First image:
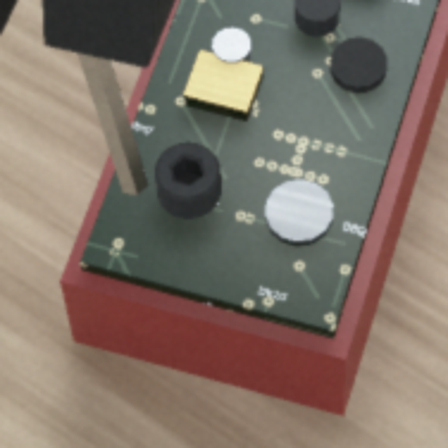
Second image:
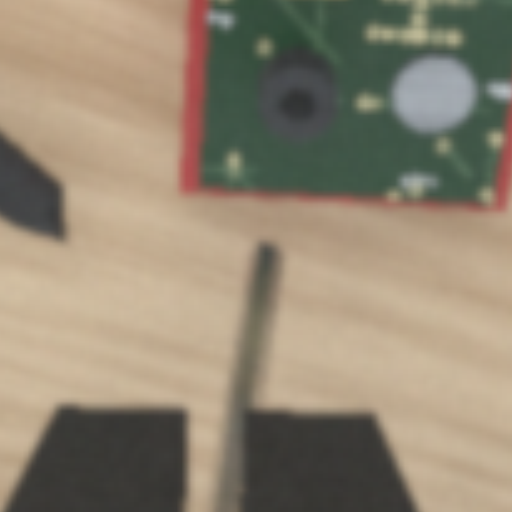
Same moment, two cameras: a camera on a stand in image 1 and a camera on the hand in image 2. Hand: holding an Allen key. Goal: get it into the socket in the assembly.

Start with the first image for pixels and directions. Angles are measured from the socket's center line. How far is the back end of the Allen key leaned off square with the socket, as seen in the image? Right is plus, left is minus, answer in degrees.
-5°

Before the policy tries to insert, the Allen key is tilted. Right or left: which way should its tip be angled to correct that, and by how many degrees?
Left, 5 degrees

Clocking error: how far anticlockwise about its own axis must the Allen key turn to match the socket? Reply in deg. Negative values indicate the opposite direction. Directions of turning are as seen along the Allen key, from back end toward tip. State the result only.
-2

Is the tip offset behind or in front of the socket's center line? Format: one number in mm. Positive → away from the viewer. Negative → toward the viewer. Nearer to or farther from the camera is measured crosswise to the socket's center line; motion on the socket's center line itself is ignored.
-7

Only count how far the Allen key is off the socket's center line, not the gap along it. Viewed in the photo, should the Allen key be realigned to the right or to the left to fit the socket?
Right

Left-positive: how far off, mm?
6 mm

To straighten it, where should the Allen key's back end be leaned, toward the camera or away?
It should be leaned toward the camera.

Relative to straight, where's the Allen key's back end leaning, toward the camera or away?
It's leaning away from the camera.

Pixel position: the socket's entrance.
(187, 169)

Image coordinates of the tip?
(134, 183)

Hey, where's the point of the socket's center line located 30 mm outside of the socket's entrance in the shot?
(173, 30)

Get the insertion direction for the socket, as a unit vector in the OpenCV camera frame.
[-0.02, 0.51, 0.86]

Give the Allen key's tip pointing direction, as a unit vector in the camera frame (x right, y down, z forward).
[0.06, 0.53, 0.85]

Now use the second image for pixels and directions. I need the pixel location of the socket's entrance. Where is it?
(298, 106)

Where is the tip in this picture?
(267, 254)

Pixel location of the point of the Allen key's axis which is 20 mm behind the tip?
(247, 379)

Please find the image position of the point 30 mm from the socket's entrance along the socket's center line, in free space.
(306, 276)

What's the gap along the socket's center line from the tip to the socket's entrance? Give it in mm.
12 mm

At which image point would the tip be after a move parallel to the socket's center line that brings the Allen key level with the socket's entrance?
(266, 189)

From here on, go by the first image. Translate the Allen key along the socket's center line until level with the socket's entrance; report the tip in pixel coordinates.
(141, 234)

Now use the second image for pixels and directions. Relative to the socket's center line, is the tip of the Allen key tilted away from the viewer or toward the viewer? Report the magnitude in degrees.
0°
